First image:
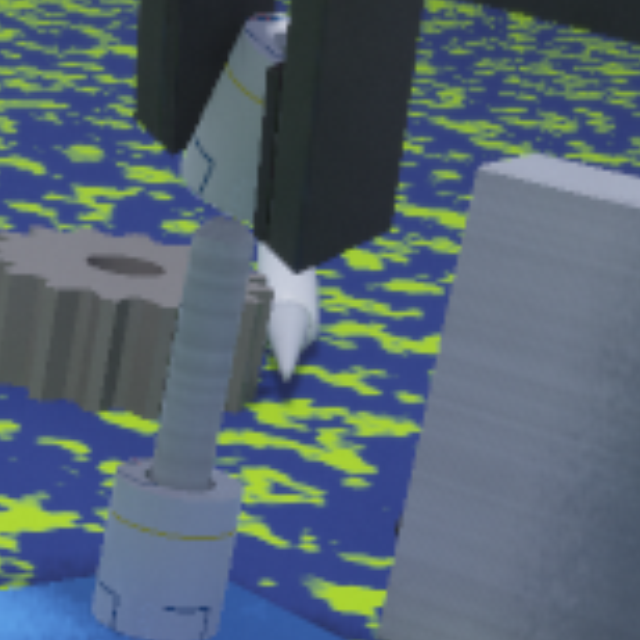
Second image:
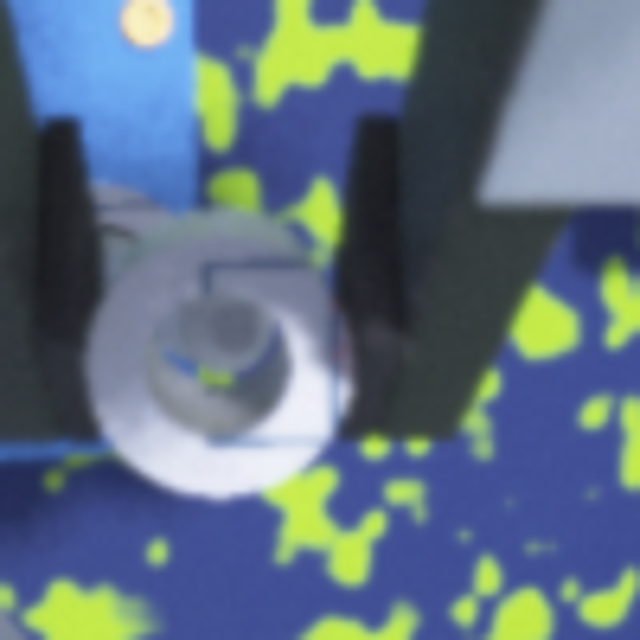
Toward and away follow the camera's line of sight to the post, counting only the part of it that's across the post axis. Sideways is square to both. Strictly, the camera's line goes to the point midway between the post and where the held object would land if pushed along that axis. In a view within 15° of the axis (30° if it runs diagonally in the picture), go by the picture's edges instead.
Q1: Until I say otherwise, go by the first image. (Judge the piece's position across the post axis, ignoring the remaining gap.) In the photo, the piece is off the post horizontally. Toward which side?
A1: The right side
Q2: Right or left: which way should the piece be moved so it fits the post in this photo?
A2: left
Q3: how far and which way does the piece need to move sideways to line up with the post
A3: 1.2 mm left
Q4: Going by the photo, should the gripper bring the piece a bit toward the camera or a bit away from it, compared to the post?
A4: A bit away from the camera, 3.1 mm.
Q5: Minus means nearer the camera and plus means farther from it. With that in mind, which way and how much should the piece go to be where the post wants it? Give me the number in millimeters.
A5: +3.1 mm
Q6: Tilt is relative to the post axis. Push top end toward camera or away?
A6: away
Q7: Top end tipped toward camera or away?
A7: toward
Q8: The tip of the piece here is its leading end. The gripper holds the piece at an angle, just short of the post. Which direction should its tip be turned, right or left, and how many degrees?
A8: Right, 14 degrees
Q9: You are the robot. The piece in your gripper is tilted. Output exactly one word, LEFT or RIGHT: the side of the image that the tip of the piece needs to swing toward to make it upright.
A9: RIGHT
